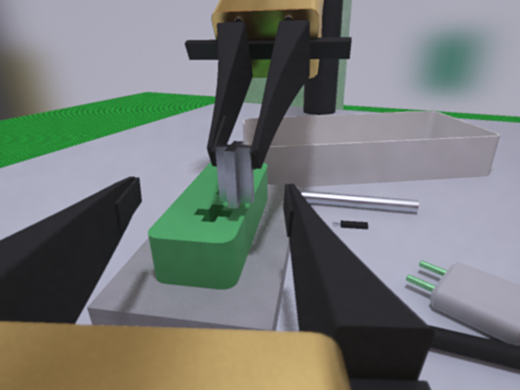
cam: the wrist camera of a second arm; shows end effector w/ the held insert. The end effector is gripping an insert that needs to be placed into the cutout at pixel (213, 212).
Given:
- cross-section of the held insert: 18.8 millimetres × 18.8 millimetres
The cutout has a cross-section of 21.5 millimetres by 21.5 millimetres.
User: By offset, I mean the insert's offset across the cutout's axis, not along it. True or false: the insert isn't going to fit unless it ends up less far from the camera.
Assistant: False

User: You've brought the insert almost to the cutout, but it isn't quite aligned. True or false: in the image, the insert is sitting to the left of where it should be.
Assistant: False
